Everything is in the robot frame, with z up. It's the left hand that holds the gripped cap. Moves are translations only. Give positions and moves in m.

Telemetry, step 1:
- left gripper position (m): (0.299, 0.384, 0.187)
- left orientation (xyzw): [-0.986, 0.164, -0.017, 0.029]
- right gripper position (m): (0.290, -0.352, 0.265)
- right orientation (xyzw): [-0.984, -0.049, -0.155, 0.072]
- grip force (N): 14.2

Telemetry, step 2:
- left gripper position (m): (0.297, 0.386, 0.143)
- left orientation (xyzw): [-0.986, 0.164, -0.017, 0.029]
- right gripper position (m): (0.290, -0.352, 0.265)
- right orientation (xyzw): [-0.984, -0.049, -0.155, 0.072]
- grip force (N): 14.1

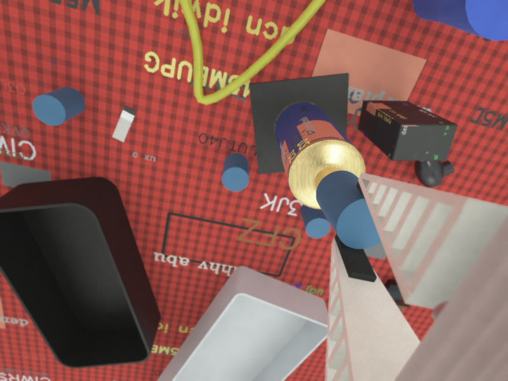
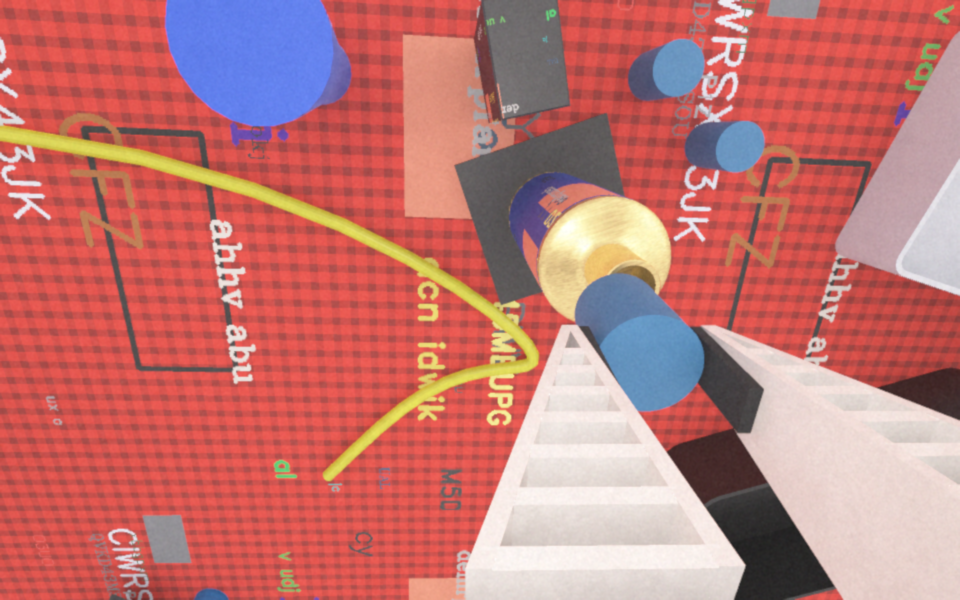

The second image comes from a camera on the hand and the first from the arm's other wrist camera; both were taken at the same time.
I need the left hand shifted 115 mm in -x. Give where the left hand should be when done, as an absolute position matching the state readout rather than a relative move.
(0.182, 0.386, 0.143)
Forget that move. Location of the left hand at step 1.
(0.299, 0.384, 0.187)
